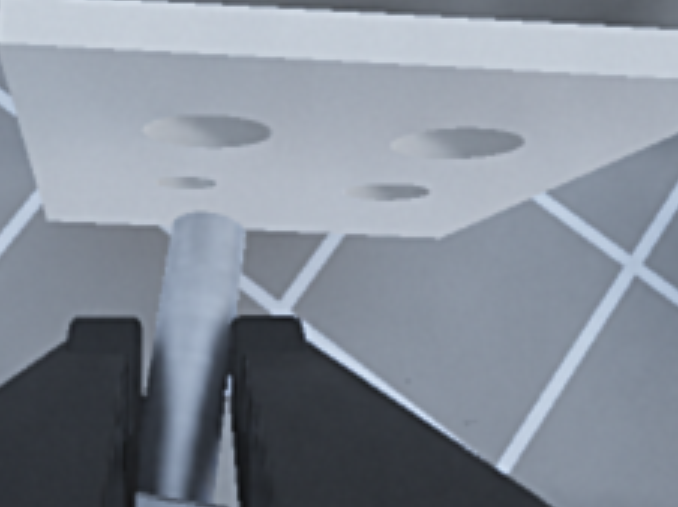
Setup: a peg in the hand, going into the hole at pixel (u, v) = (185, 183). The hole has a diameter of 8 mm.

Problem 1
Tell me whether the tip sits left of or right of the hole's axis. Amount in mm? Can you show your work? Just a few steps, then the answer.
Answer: Tip at [208, 230], hole at [185, 183]
Gap along the axis ≈ 10.2 mm
Pushed straight in, it lands at [211, 135]
Its miss has a component of 23.6 px right
Scale that way ≈ 8.43 px/mm
Offset = 23.6 / 8.43 = 2.8 mm
So: 2.8 mm right
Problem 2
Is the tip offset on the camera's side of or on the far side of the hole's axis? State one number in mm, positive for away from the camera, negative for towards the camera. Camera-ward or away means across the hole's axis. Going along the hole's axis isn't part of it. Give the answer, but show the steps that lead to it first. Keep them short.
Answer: Tip at [208, 230], hole at [185, 183]
Gap along the axis ≈ 10.2 mm
Pushed straight in, it lands at [211, 135]
Its miss has a component of 47.5 px towards the camera
Scale that way ≈ 1.89 px/mm
Offset = 47.5 / 1.89 = 25.1 mm
So: -25.1
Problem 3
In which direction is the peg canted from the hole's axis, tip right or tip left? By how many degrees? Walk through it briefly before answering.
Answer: Tip at [208, 230]
20 mm back along its center line: [182, 417]
If it were straight, that would be at [204, 429]
The difference has a component of 22.1 px left
At about 10.37 px/mm, that's 22.1 / 10.37 = 2.1 mm
Its tail end leans asin(2.1 / 20) = 6° that way, so its tip points right
So: 6° right
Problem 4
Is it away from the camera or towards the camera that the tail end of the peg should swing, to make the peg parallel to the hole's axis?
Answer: away
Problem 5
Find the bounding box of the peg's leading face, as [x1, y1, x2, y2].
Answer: [172, 212, 245, 247]
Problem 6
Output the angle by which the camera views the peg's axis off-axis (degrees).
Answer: 62
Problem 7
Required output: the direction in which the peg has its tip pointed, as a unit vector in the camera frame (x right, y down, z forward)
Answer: [0.15, -0.84, 0.53]
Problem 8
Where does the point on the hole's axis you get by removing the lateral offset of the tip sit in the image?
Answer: [183, 260]
